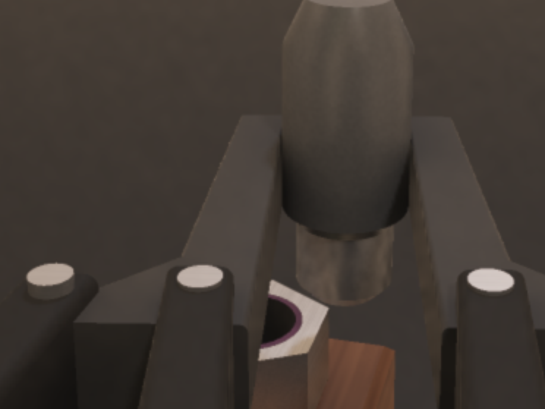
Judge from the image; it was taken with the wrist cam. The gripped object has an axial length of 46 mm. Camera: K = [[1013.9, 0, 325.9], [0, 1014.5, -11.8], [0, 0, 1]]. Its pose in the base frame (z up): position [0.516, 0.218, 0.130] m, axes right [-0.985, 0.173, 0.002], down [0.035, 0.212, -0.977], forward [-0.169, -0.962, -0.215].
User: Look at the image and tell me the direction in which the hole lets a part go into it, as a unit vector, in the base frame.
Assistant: [0.00, 0.00, -1.00]
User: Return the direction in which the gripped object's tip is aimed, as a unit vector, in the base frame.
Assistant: [0.00, -0.02, -1.00]
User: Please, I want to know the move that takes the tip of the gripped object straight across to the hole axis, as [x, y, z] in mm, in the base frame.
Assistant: [13.9, -7.4, 0.0]
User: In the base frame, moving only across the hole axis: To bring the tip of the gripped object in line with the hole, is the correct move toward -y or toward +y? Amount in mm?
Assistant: -y, 7 mm
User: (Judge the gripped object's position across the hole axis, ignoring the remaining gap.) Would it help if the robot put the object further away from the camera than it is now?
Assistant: Yes
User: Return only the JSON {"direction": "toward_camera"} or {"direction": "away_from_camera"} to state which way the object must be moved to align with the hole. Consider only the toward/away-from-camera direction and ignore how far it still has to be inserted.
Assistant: {"direction": "away_from_camera"}
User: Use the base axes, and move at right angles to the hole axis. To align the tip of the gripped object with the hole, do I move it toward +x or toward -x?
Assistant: +x
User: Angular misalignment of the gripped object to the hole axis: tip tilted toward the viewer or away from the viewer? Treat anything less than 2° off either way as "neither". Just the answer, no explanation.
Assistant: neither
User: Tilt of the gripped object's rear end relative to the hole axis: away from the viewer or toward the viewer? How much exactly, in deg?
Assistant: Toward, 1°
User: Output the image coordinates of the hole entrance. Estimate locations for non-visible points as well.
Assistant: (249, 320)
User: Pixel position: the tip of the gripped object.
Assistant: (343, 288)
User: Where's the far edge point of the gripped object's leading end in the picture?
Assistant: (342, 271)
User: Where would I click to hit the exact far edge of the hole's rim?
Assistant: (251, 296)
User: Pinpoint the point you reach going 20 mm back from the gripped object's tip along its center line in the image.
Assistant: (345, 166)
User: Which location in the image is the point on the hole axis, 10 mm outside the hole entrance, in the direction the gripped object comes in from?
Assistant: (248, 262)
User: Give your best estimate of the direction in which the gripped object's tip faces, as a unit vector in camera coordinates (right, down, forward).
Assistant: [-0.01, 0.97, 0.24]
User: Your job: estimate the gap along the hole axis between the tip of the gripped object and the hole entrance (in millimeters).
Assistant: 8 mm
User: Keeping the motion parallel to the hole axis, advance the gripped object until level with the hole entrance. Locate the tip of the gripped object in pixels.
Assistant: (343, 337)
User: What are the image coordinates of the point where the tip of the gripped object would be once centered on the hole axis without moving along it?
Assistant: (248, 272)
